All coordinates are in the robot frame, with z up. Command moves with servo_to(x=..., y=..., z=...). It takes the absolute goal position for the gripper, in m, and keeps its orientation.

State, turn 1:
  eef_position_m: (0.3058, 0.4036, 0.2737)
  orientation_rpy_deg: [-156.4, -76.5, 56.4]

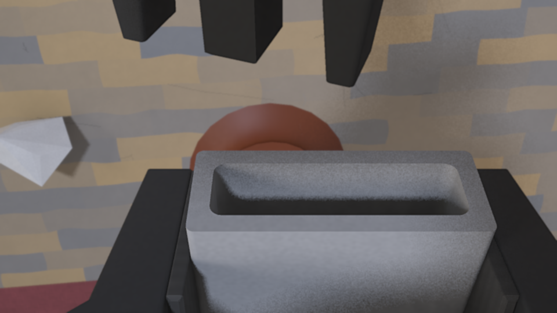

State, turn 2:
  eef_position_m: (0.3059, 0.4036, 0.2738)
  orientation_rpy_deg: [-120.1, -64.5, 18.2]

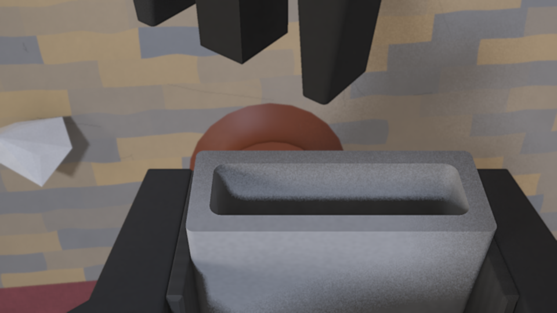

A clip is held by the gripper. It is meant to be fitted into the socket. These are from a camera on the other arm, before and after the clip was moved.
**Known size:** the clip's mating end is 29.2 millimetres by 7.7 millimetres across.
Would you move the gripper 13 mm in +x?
servo_to(x=0.3189, y=0.4036, z=0.2738)

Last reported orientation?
[-120.1, -64.5, 18.2]

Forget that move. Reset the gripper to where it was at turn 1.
servo_to(x=0.3058, y=0.4036, z=0.2737)
